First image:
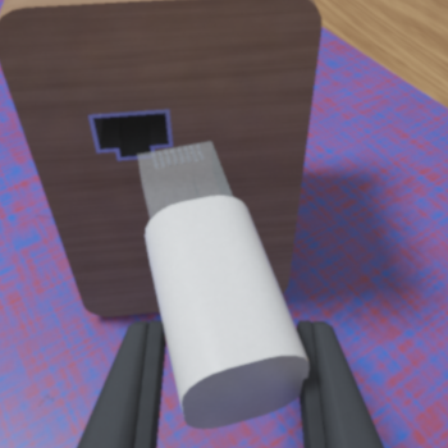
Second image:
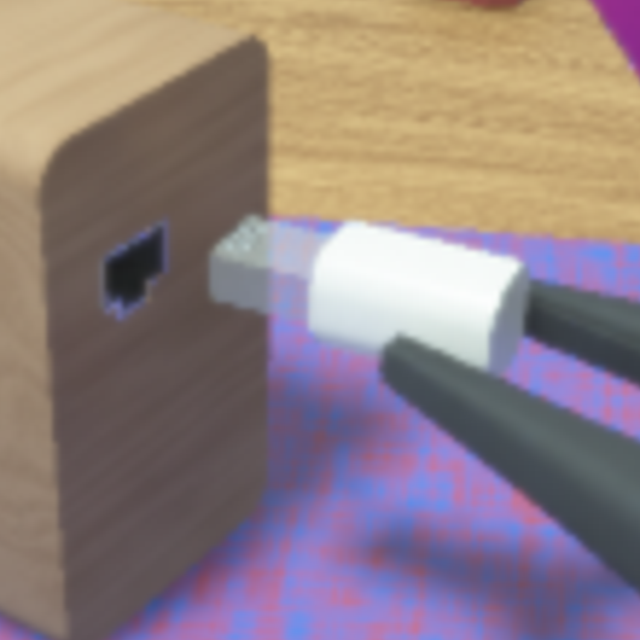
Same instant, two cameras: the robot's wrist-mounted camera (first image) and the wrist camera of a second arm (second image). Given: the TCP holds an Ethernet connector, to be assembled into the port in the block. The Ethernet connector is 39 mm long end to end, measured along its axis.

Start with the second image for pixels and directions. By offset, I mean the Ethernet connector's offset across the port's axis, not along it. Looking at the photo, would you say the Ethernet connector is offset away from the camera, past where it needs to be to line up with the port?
Yes
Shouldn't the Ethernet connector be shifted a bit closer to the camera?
Yes
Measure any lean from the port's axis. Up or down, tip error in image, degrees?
Down 5°
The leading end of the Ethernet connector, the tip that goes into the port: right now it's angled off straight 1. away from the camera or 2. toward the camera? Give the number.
2
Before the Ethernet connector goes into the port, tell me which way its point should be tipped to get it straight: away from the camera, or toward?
Away
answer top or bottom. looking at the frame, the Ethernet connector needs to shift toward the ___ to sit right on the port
bottom
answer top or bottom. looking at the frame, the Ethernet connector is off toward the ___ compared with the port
top
